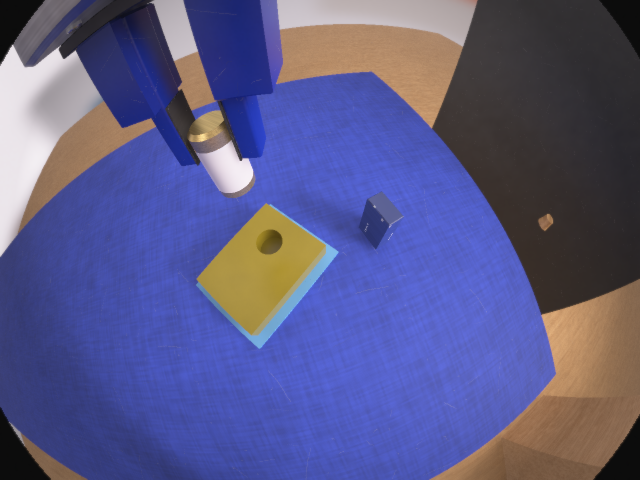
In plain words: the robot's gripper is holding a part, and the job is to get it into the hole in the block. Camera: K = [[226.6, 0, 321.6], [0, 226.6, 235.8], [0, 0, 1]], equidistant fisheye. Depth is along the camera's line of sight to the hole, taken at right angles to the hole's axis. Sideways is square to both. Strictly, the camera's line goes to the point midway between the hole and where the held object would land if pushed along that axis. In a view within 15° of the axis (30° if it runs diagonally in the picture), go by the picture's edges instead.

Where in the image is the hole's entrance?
(269, 241)

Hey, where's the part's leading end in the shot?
(238, 184)

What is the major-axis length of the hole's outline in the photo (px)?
27 px

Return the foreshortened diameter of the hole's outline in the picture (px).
24 px

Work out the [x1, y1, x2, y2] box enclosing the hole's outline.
[256, 229, 282, 254]

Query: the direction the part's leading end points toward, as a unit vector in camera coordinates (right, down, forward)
[0.04, 0.44, 0.90]

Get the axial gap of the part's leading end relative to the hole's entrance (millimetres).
76.6 mm

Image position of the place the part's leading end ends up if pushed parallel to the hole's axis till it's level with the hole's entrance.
(267, 241)

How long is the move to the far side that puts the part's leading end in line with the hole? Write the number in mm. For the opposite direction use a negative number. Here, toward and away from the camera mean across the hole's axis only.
-0.9
